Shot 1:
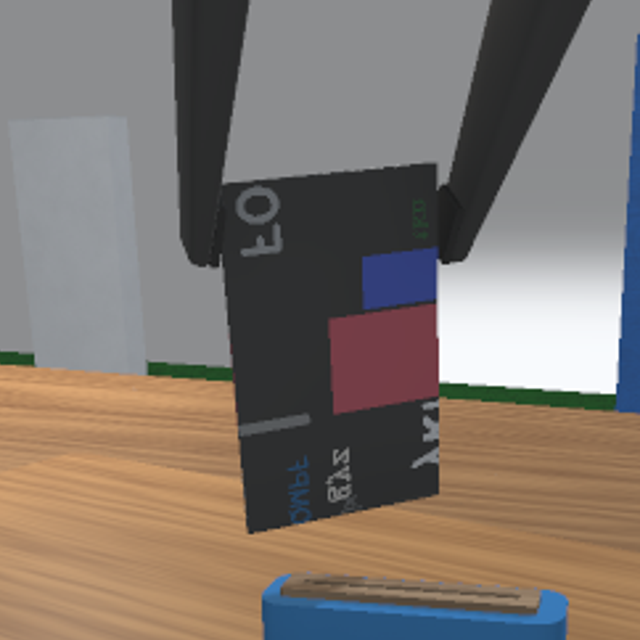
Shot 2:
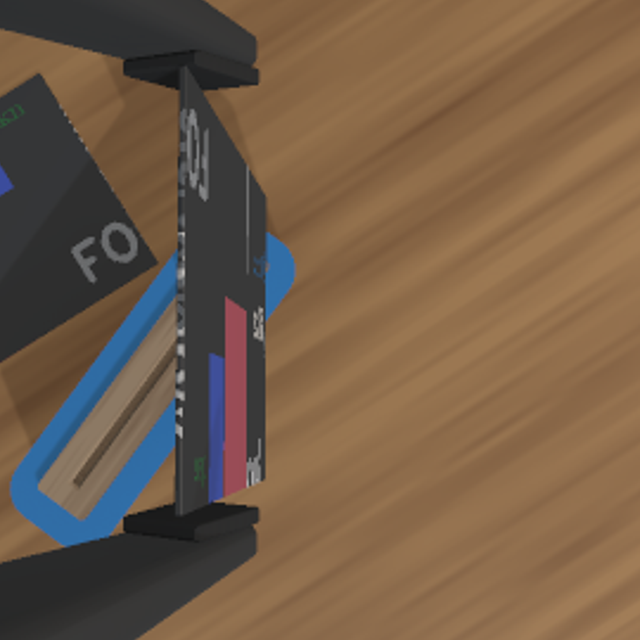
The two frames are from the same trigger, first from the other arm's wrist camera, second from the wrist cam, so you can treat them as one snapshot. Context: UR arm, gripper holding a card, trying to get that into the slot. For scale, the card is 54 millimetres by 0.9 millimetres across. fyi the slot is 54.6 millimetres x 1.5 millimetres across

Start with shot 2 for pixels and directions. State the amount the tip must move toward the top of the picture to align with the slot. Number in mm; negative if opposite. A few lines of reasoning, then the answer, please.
Tip at (263,336), slot at (153,376)
Gap along the axis ≈ 14.6 mm
Pushed straight in, it lands at (263,336)
Its miss has a component of 40.1 px toward the top of the picture
Scale that way ≈ 4.92 px/mm
Offset = 40.1 / 4.92 = 8.2 mm
Final answer: -8.2
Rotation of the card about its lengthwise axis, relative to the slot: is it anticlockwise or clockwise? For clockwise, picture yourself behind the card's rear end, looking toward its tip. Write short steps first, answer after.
Across its tip, its midline runs from (263,471) to (264,204)
Matched to the slot, that would run from (184,444) to (342,227)
So it's rolled about 36° anticlockwise
Final answer: anticlockwise
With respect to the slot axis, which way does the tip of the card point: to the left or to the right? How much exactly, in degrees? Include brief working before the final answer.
Tip at (263,336)
50 mm back along its center line: (224,313)
If it were straight, that would be at (266,337)
The difference has a component of 41.2 px to the left
At about 6.72 px/mm, that's 41.2 / 6.72 = 6.1 mm
Its rear end leans asin(6.1 / 50) = 7° that way, so its tip points to the right
Final answer: 7° right
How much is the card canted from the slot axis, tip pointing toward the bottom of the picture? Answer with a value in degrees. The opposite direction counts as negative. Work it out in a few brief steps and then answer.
Tip at (263,336)
50 mm back along its center line: (224,313)
If it were straight, that would be at (266,337)
The difference has a component of 24.1 px toward the top of the picture
At about 6.72 px/mm, that's 24.1 / 6.72 = 3.6 mm
Its rear end leans asin(3.6 / 50) = 4° that way, so its tip points toward the bottom of the picture
Final answer: 4
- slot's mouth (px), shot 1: (409,588)
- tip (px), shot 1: (345,514)
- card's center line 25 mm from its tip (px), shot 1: (341,424)
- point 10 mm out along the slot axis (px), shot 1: (409,551)
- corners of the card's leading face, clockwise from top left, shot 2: (261,204), (266,204), (265,471), (260,471)
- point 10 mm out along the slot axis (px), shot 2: (148,378)
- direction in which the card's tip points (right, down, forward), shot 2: [0.16, 0.10, 0.98]
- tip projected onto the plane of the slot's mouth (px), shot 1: (347,566)
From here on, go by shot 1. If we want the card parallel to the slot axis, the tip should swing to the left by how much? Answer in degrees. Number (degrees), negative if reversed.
1
